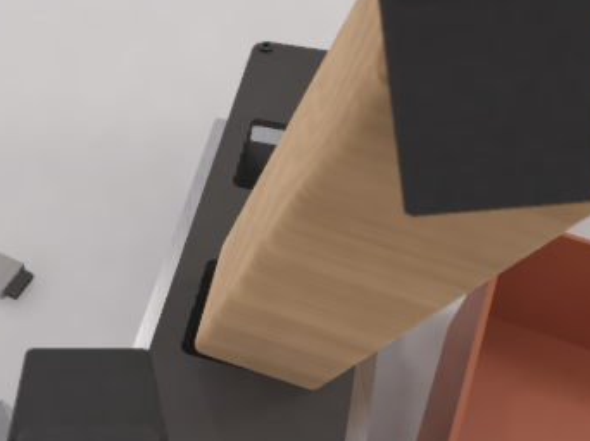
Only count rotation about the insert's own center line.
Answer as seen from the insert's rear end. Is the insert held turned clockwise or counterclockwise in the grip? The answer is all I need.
Counterclockwise
